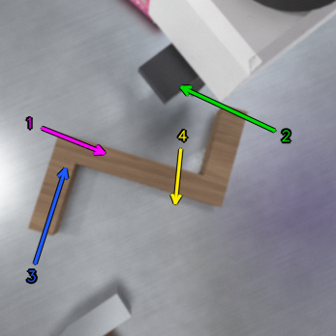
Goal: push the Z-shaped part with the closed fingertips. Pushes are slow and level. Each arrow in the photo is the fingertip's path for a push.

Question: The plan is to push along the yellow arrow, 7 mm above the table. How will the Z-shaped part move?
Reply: It slides, and turns clockwise by about 20° (seen from above).

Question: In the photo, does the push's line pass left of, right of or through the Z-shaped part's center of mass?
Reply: Right of it

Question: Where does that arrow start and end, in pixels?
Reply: From (180, 149) to (175, 202)
